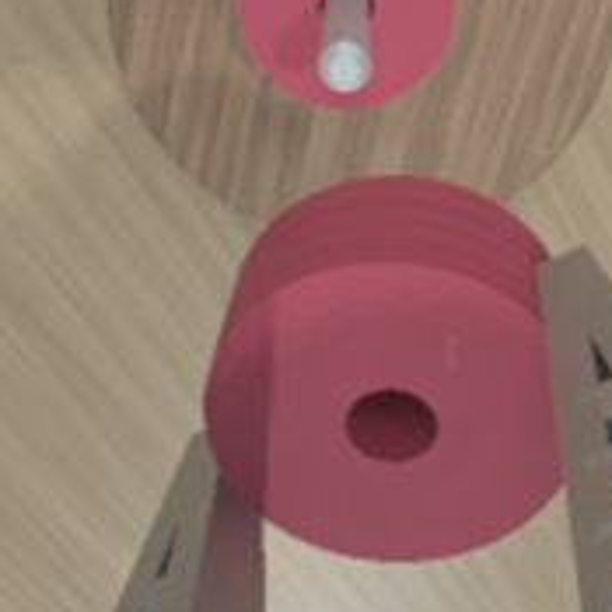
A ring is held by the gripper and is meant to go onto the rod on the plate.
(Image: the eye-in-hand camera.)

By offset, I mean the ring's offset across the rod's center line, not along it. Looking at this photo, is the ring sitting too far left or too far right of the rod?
It's sitting too far right.
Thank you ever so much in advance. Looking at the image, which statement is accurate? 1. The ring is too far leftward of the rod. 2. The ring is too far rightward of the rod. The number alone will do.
2
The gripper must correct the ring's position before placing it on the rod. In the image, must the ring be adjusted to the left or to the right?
To the left
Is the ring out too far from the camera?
Yes
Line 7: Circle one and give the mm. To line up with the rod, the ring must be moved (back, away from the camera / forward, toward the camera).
Forward, toward the camera, 6.1 mm
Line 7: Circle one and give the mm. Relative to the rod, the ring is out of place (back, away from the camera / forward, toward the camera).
Back, away from the camera, 6.1 mm
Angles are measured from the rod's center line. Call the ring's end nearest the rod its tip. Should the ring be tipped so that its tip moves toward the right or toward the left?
Its tip should move toward the left.
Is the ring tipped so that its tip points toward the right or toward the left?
Its tip points toward the right.
